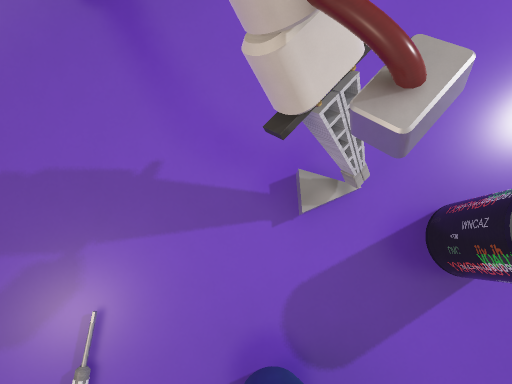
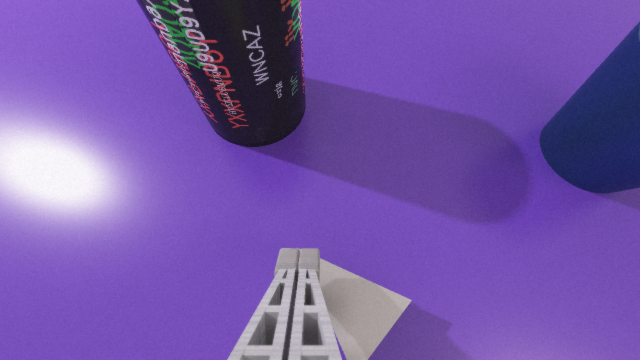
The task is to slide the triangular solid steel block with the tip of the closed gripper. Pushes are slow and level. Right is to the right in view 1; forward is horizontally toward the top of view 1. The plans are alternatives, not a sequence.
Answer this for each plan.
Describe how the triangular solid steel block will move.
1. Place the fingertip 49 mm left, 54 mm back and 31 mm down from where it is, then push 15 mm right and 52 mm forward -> It slides, and turns clockwise by about 45° (seen from above).
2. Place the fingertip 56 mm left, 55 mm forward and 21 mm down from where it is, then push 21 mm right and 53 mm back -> It slides, and turns counterclockwise by about 25° (seen from above).
